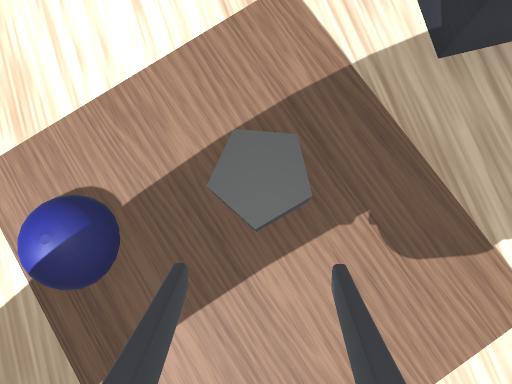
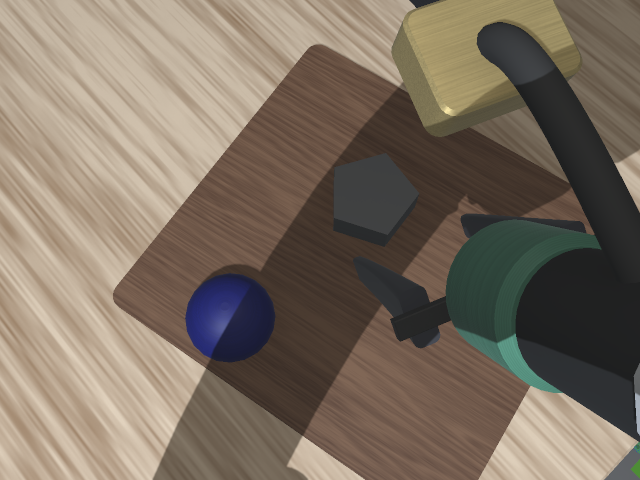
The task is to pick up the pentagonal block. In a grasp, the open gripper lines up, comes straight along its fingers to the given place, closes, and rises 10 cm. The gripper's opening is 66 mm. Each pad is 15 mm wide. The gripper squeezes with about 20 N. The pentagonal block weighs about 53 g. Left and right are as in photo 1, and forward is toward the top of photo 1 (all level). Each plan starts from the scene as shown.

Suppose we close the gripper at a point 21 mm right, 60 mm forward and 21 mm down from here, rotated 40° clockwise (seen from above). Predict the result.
The fingers miss it, and close on air.

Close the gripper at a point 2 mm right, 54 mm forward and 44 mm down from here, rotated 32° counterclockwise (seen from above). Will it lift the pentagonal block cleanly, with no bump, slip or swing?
Yes

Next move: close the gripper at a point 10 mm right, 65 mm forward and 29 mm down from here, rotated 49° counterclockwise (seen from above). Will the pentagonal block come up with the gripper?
No.

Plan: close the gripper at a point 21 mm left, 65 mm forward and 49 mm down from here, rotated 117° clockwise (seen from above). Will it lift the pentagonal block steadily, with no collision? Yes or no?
Yes

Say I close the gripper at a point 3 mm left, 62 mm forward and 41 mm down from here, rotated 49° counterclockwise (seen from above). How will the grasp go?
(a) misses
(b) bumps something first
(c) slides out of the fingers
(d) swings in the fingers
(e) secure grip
e

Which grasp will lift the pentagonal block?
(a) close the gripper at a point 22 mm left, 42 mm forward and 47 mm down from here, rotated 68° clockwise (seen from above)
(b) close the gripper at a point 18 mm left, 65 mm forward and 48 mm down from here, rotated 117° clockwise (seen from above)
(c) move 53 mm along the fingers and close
(b)
